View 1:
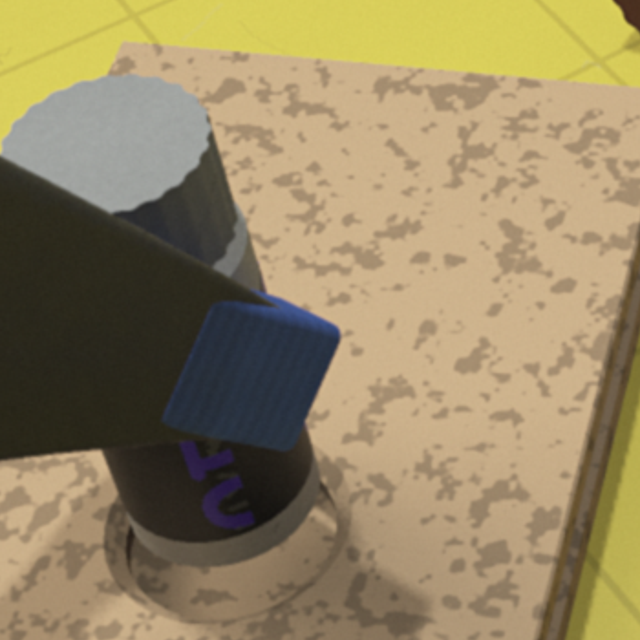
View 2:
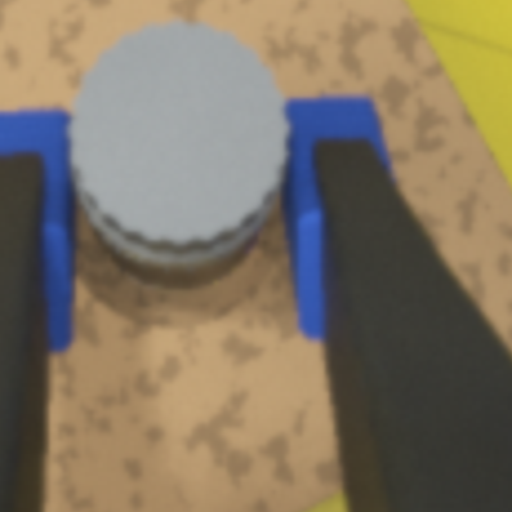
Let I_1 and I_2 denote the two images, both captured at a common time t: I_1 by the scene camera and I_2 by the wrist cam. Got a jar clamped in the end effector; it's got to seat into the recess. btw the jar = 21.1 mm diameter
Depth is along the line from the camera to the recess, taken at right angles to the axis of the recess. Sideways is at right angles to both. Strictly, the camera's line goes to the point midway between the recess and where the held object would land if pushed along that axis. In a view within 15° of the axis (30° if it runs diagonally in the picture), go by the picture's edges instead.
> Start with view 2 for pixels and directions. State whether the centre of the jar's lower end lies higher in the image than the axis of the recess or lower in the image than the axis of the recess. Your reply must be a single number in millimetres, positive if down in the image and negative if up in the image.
-0.5
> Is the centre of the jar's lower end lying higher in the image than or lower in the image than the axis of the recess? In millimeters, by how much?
Higher, 0.5 mm
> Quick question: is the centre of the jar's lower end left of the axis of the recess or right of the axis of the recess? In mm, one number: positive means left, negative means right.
-0.4
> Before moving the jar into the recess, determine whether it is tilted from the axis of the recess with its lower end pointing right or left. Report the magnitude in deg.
Right, 2.3°
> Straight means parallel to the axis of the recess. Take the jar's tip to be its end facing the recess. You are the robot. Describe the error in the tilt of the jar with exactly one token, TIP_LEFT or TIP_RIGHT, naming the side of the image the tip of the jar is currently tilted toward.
TIP_RIGHT
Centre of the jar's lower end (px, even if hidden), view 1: (228, 502)
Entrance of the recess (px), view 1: (228, 522)
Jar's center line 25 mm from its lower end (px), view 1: (176, 351)
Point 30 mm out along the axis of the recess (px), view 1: (172, 347)
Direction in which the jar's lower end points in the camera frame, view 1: [0.03, 0.67, 0.74]
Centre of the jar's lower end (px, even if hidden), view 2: (177, 199)
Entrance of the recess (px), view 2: (172, 207)
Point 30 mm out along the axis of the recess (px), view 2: (183, 175)
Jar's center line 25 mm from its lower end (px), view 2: (177, 171)
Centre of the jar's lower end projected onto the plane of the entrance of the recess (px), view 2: (175, 202)
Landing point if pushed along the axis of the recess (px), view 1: (234, 521)
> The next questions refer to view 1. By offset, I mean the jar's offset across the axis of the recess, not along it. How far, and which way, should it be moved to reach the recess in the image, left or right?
0.7 mm left
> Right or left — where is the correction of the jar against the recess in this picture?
Left
